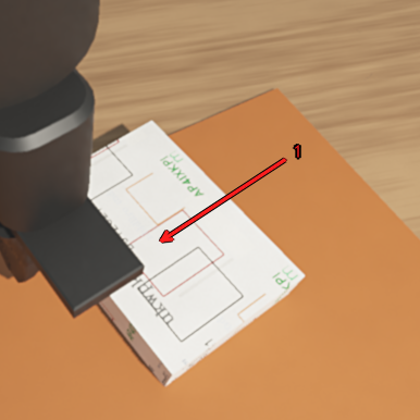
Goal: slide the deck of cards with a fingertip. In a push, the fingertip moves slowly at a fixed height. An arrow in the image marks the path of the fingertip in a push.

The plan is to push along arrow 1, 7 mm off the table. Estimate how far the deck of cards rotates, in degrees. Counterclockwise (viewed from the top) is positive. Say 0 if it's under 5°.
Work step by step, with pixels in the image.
The push goes from (284, 160) to (162, 240).
In the image, it goes mostly left.
The center of mass is at (157, 243).
The push's line passes through the center of mass.
Pushing left, through the center of mass, slides it with almost no turn.
Answer: 0
